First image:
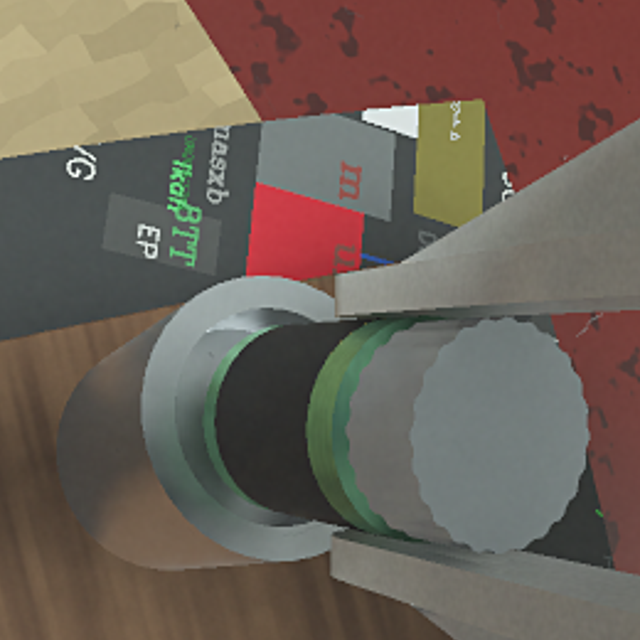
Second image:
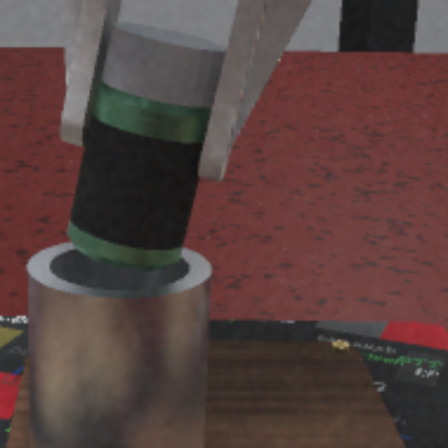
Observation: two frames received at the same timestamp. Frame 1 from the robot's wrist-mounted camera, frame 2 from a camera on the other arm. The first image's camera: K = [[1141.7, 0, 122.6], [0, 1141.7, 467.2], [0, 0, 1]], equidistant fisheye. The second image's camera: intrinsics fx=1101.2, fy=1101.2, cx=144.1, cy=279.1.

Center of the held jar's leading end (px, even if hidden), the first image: [281, 417]
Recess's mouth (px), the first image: [278, 415]
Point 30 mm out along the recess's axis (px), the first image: [383, 379]
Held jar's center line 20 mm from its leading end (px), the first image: [356, 423]
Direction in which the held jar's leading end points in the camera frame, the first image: [-0.36, -0.08, 0.93]
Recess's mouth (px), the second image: [119, 265]
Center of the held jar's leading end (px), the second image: [122, 252]
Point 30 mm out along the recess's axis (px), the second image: [121, 137]
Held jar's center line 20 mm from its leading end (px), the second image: [140, 168]
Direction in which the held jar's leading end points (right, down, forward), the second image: [-0.21, 0.92, 0.32]
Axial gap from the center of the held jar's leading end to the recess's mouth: 4 mm
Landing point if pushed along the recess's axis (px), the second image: [121, 268]
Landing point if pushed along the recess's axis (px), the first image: [269, 421]

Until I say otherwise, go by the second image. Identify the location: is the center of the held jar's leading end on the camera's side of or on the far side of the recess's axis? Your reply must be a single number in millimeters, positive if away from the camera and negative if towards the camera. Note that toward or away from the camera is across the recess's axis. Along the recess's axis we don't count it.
-2

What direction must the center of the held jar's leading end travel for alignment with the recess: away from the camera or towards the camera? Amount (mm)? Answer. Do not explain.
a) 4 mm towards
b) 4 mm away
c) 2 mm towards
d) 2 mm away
d

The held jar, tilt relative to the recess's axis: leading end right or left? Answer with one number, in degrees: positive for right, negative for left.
-11

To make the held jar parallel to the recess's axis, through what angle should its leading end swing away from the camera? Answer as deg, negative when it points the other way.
0

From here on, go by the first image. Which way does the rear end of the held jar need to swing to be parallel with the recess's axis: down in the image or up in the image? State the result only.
Up

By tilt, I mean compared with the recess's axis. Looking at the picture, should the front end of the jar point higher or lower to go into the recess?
lower
